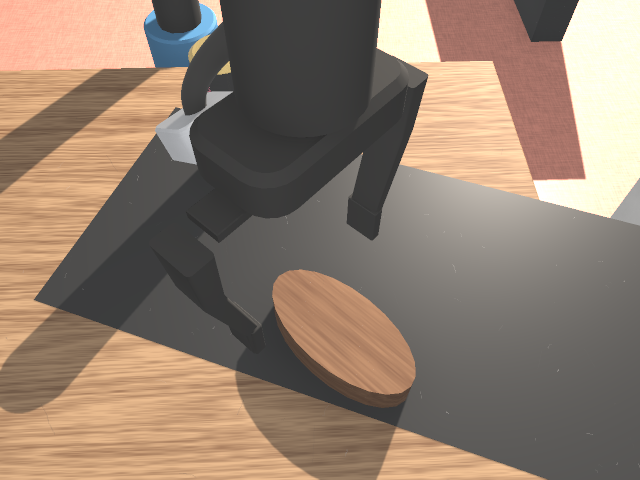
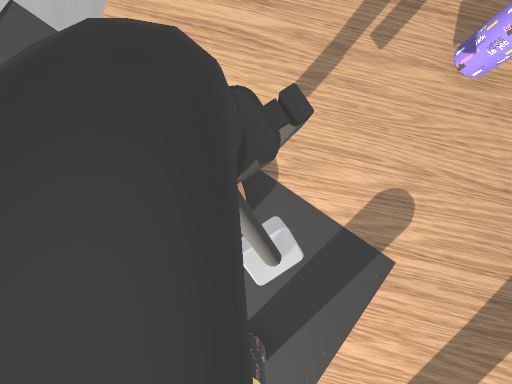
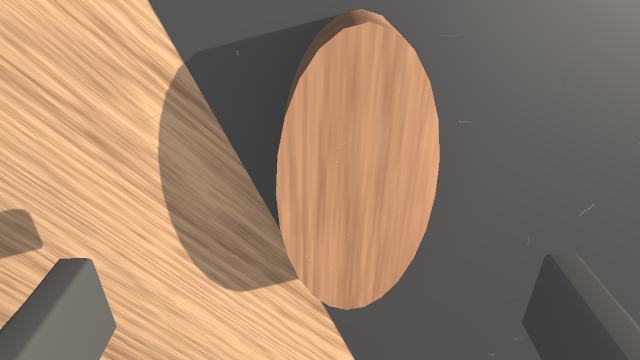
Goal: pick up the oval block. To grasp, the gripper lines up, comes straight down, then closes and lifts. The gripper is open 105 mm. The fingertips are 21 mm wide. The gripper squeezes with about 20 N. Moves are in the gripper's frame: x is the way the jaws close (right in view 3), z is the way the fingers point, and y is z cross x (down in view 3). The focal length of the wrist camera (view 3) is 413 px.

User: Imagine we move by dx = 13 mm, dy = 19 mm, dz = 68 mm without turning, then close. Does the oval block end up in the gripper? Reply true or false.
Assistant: false

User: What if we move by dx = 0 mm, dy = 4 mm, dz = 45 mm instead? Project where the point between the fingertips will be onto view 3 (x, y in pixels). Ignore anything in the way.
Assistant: (318, 204)

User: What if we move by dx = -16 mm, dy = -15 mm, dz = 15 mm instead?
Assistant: (258, 207)

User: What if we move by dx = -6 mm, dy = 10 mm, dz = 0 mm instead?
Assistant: (298, 320)
